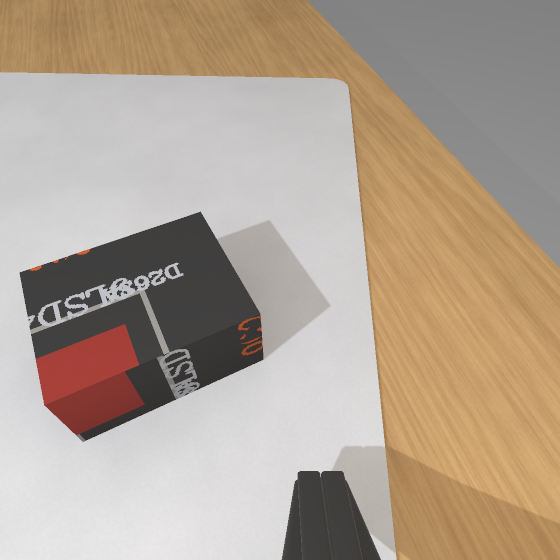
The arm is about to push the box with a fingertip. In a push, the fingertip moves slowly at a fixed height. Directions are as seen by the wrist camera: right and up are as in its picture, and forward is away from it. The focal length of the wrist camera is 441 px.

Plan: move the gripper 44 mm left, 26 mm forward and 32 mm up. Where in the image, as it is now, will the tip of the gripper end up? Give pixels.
(176, 352)

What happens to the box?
It slides along with almost no turn.
